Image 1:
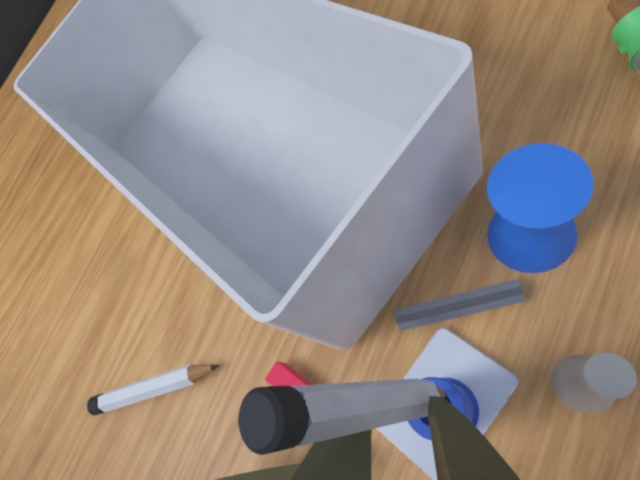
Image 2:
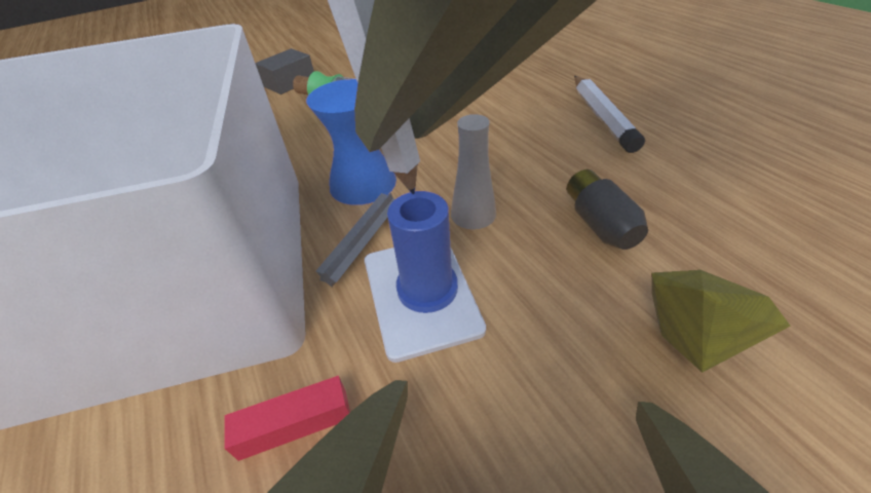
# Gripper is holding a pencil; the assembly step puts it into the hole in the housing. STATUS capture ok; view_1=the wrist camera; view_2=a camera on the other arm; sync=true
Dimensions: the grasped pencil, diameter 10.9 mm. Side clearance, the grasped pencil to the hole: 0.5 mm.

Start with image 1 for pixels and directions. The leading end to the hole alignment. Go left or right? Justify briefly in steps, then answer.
Leading end at [444, 393], hole at [434, 408]
Gap along the axis ≈ 2.0 mm
Pushed straight in, it lands at [445, 393]
Its miss has a component of 12.9 px right
Scale that way ≈ 3.13 px/mm
Offset = 12.9 / 3.13 = 4.1 mm
Final answer: Left
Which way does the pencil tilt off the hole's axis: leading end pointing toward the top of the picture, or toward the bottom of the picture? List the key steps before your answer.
Leading end at [444, 393]
50 mm back along its center line: [365, 404]
If it were straight, that would be at [417, 386]
The difference has a component of 17.3 px toward the bottom of the picture
At about 4.63 px/mm, that's 17.3 / 4.63 = 3.7 mm
Its tail end leans asin(3.7 / 50) = 4° that way, so its leading end points toward the top of the picture
Final answer: Up
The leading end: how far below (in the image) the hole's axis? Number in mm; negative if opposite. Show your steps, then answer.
Leading end at [444, 393], hole at [434, 408]
Gap along the axis ≈ 2.0 mm
Pushed straight in, it lands at [445, 393]
Its miss has a component of 14.8 px toward the top of the picture
Scale that way ≈ 3.26 px/mm
Offset = 14.8 / 3.26 = 4.5 mm
Final answer: -4.5
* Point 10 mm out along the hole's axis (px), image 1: [429, 408]
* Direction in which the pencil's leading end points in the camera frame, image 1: [0.61, 0.21, 0.76]
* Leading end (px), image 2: [413, 193]
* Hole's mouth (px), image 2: [417, 209]
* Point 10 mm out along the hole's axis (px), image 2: [414, 184]
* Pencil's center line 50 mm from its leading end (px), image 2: [372, 62]
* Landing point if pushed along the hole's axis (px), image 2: [413, 197]
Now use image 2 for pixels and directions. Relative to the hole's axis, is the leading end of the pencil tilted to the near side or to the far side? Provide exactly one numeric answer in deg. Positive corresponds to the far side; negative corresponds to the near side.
14
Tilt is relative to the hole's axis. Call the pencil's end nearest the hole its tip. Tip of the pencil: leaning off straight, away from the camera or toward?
Away
